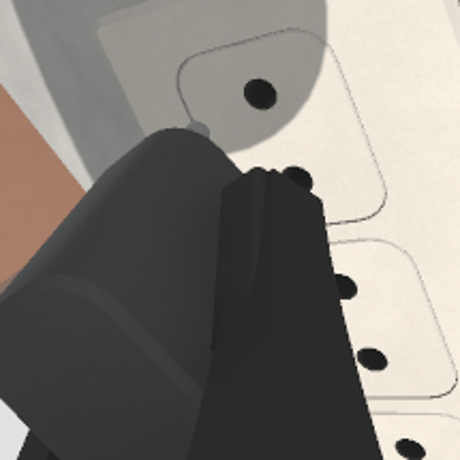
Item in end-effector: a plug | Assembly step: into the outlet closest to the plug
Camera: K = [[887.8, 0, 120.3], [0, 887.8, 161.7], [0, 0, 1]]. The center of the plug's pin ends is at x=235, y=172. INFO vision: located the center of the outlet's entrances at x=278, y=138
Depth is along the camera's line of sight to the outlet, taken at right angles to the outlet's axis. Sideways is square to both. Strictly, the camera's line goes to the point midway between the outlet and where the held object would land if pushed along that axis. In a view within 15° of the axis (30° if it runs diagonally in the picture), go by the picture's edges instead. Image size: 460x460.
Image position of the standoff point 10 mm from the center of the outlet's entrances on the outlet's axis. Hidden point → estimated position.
x=261, y=165
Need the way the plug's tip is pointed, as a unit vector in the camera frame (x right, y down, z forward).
[0.38, -0.46, 0.80]
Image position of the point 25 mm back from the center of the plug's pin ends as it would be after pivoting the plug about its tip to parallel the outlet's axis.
x=177, y=259
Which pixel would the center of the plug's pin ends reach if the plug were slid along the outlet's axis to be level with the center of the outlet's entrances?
x=271, y=119
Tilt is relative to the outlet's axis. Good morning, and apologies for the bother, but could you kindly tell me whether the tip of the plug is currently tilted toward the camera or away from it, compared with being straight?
Away
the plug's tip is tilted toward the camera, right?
no
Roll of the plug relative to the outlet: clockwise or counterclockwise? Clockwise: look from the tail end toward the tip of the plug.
Counterclockwise
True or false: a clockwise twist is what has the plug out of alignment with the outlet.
False
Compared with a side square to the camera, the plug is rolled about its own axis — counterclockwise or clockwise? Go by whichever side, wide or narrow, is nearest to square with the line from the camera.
Clockwise
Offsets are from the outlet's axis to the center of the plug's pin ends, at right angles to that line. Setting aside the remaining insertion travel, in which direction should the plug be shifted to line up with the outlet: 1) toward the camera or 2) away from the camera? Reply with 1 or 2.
2
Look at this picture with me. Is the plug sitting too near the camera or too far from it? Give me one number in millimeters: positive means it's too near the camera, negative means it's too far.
+3 mm
